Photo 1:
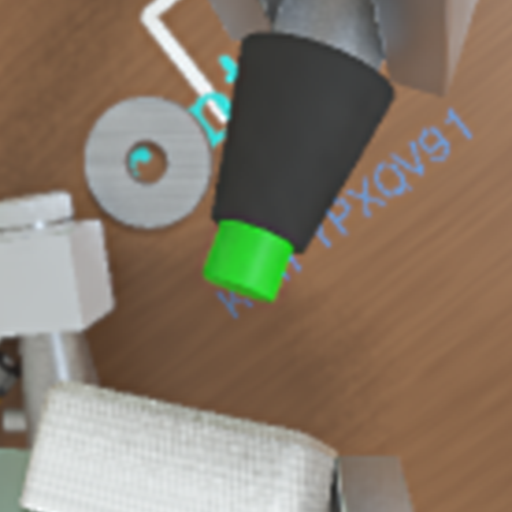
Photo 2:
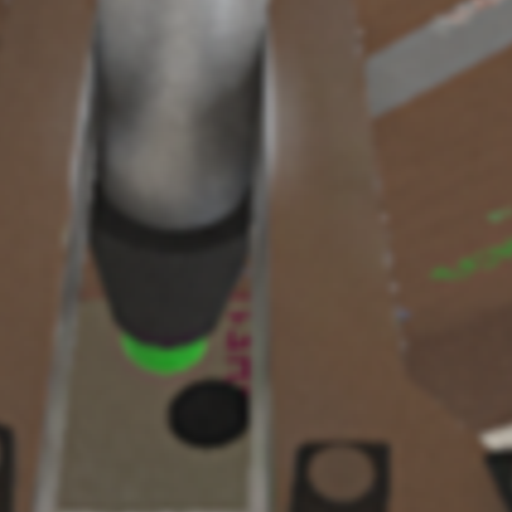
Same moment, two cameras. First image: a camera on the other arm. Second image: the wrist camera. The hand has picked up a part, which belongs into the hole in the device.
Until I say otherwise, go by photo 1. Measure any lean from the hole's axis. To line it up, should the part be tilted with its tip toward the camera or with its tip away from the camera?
Tilt it 2° with its tip toward the camera.
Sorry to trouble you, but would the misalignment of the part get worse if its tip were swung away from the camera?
Yes
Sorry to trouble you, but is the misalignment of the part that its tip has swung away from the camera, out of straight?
Yes
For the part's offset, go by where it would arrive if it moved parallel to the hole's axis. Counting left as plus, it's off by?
4 mm
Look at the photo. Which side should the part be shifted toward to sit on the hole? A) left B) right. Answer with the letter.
B
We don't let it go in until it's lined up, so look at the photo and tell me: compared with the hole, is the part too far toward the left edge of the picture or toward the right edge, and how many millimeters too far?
Toward the left edge, 4 mm
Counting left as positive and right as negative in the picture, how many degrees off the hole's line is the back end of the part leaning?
-8°
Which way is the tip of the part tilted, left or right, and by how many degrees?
Left, 8 degrees
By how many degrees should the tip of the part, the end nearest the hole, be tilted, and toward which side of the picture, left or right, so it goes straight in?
8° to the right
